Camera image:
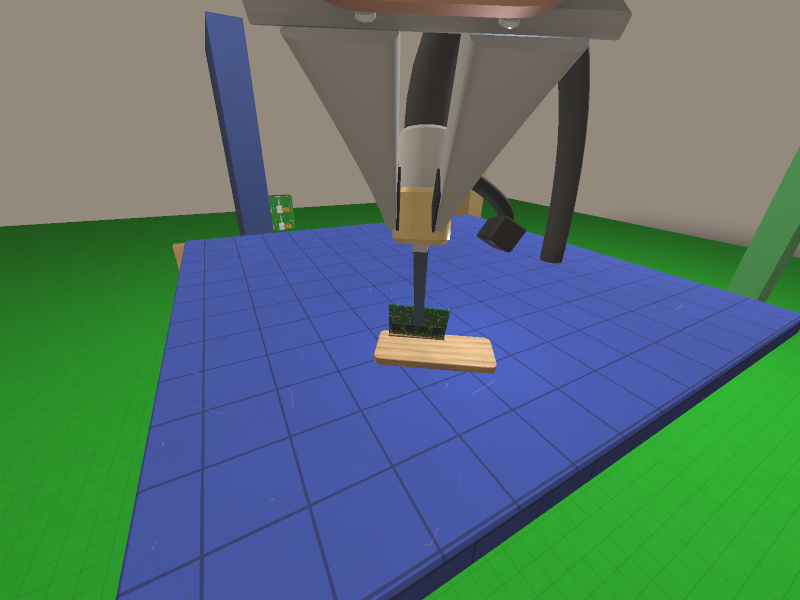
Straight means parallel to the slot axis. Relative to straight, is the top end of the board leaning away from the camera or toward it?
It leans 25 degrees toward the camera.
